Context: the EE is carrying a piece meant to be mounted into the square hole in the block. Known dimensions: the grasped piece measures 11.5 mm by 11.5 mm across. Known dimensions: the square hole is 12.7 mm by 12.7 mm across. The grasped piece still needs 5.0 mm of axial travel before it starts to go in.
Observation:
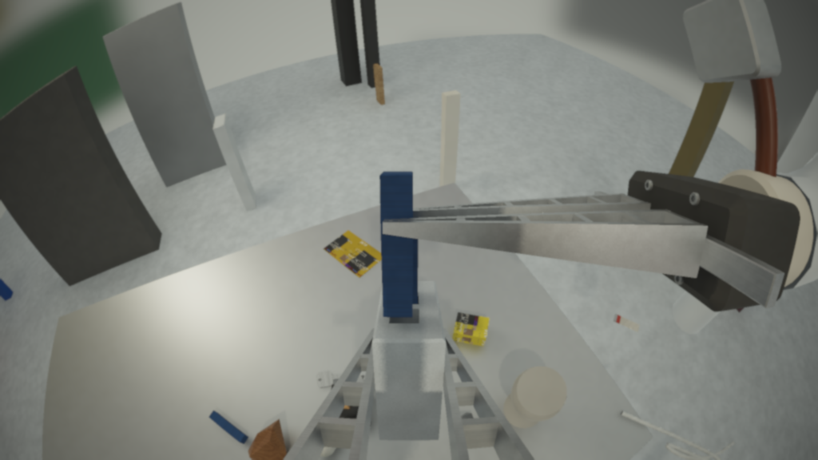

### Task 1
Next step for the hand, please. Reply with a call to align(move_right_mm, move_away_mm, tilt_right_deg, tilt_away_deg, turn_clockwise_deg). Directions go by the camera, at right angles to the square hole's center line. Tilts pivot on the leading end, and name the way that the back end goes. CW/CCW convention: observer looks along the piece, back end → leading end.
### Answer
align(2.6, 4.6, 0, 0, 0)
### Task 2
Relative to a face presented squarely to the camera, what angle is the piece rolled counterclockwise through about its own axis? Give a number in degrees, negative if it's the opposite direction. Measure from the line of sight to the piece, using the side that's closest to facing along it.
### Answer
-2.3
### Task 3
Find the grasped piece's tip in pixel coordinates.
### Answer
[398, 310]
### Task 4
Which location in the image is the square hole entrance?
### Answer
[404, 315]
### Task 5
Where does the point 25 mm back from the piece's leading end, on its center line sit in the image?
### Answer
[397, 253]
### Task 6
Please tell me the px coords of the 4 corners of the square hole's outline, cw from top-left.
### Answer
[390, 308], [419, 308], [419, 323], [389, 323]
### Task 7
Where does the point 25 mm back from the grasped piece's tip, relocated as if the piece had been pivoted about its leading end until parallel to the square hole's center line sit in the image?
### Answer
[397, 253]
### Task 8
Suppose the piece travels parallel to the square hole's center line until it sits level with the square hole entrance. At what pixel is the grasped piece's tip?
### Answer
[398, 321]
